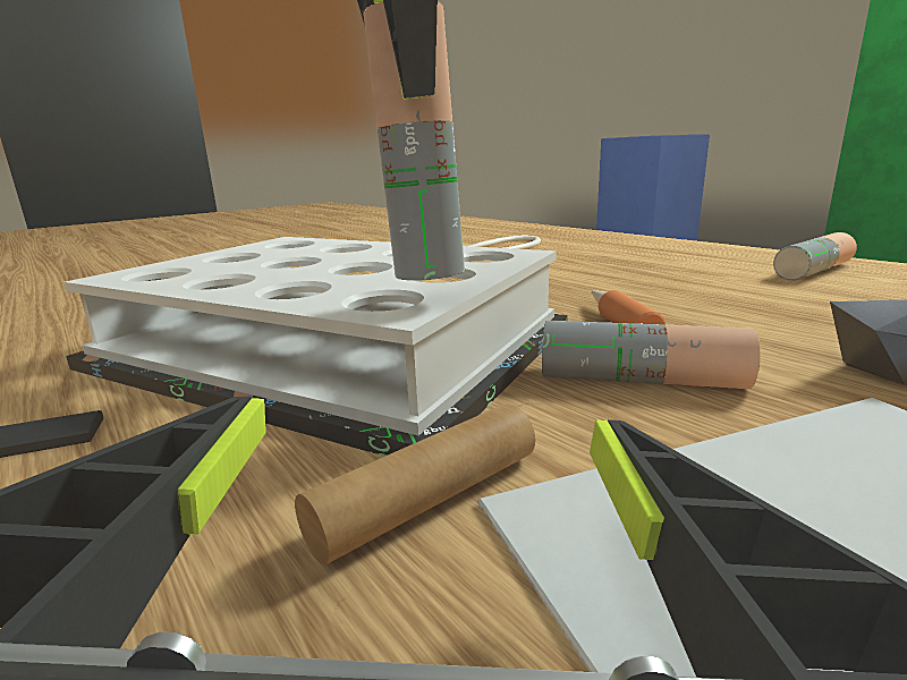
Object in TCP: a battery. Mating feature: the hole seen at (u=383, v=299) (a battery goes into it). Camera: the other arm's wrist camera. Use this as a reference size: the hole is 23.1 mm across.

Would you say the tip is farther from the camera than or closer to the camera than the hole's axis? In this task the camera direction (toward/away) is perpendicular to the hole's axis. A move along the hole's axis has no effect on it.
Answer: Closer

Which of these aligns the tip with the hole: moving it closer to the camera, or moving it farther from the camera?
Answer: Farther

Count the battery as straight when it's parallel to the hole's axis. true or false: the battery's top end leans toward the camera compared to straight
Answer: false

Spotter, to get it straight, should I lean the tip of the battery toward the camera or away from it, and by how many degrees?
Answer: Away from the camera, 2.7°

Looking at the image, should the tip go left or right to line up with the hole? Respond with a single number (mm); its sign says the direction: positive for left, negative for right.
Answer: 15.0

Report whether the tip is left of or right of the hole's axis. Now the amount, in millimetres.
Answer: Right, 15.0 mm

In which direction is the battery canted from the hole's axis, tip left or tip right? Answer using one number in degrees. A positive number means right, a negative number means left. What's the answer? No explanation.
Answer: 2.7

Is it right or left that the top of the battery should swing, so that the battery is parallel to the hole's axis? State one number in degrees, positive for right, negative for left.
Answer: 2.7
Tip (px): (430, 274)
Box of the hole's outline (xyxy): [346, 290, 419, 309]
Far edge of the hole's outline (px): (383, 290)
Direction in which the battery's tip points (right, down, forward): [0.09, 0.95, 0.29]
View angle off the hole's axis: 75.3°
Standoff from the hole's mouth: 9.3 mm
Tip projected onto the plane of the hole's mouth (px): (431, 304)
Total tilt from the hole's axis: 3.8°
